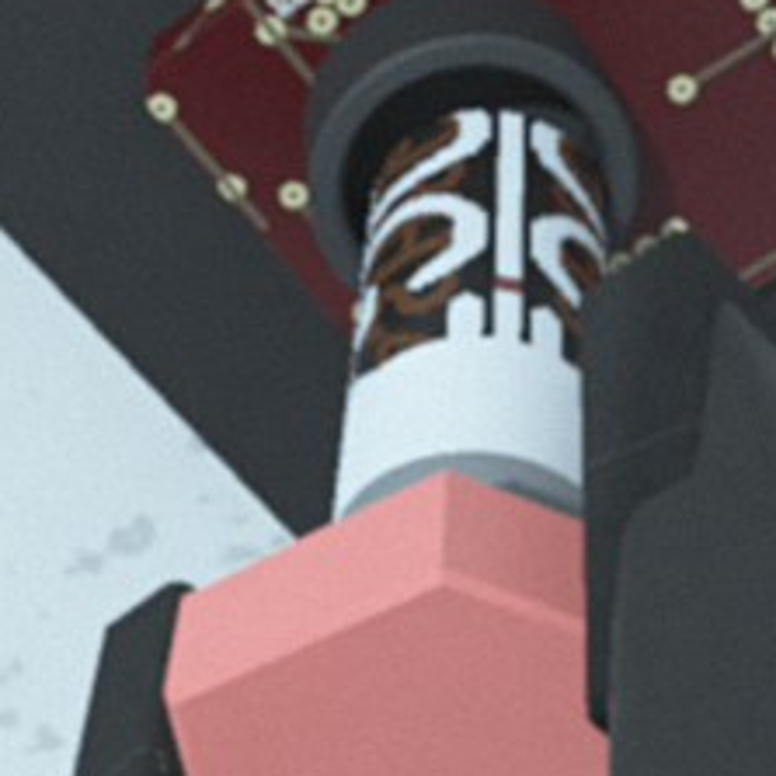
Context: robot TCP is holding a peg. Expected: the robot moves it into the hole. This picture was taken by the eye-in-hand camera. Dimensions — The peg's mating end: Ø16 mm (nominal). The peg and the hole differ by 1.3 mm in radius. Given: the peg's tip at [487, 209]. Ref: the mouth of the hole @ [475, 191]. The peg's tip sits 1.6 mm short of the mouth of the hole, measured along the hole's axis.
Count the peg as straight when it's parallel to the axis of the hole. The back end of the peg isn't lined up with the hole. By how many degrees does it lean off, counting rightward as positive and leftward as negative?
-8.9°

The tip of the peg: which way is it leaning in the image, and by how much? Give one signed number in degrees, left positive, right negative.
-8.9°

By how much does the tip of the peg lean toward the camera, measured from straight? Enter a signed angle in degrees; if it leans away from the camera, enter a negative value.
5.7°

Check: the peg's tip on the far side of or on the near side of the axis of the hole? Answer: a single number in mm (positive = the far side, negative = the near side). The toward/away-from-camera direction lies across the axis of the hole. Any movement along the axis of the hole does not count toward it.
+1

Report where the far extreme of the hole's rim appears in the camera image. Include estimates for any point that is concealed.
[502, 302]

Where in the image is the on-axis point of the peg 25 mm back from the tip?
[479, 441]

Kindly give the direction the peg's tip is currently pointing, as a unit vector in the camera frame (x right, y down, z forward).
[0.06, -0.74, 0.67]

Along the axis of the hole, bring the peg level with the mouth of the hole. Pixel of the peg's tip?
[485, 199]
